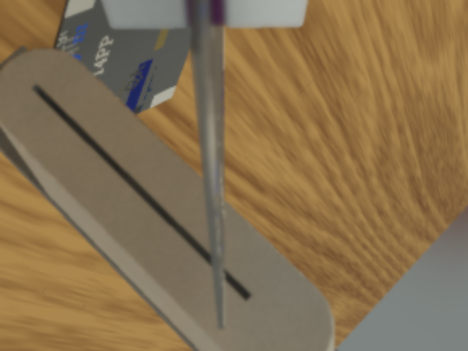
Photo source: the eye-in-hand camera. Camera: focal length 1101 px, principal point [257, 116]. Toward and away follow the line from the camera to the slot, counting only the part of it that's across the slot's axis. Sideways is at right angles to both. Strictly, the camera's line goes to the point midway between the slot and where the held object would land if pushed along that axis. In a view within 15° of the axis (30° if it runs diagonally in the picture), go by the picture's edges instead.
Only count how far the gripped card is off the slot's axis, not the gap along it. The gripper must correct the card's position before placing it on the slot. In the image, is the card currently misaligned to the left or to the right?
To the right

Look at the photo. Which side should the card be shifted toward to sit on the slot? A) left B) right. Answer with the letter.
A

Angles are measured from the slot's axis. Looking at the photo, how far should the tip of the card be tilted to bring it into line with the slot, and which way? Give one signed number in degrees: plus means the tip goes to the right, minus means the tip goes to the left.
5°

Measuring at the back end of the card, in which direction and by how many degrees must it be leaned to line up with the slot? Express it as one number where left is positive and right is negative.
+5°

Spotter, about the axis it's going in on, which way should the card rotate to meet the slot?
Counterclockwise
